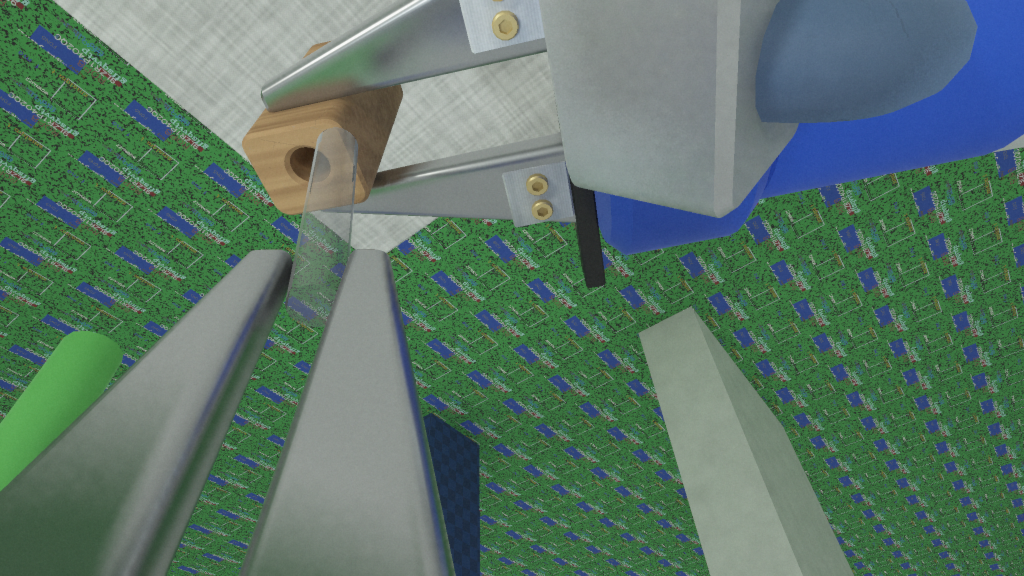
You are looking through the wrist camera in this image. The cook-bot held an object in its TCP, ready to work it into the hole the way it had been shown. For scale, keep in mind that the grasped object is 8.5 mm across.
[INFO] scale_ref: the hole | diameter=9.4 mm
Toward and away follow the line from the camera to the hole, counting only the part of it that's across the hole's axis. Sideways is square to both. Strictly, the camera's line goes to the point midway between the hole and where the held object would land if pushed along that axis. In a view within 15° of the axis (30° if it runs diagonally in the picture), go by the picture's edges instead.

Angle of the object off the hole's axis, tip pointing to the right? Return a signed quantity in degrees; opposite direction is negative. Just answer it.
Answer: -8

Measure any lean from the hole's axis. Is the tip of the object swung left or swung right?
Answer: It's swung left.

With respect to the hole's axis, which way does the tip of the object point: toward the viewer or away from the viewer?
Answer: away

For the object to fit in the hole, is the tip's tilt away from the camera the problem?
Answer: Yes

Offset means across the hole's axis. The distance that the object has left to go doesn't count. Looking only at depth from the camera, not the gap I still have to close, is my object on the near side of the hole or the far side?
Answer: It's on the near side.

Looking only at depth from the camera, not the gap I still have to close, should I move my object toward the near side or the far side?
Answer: Toward the far side.
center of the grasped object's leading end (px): [337, 144]
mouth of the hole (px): [309, 167]
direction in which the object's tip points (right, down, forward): [-0.16, -0.65, 0.74]
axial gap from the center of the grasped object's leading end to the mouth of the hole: 9.2 mm
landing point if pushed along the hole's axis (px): [347, 124]
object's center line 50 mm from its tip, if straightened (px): [260, 307]
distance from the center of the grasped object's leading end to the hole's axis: 15.4 mm
